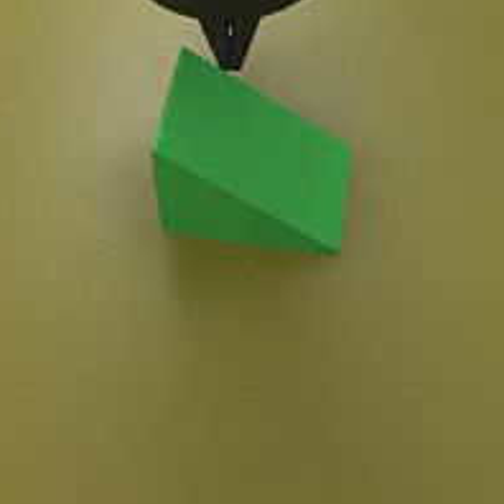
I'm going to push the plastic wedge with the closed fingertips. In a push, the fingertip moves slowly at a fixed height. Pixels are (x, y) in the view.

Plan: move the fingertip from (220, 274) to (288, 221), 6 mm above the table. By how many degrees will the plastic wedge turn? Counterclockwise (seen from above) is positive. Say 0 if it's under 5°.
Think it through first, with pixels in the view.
In the view, it goes mostly right.
The center of mass is at (233, 160). Projected to the push's height, it's at (233, 177).
The push's line passes below the center of mass.
Pushing right, below the center of mass, turns it counterclockwise.
Answer: 21
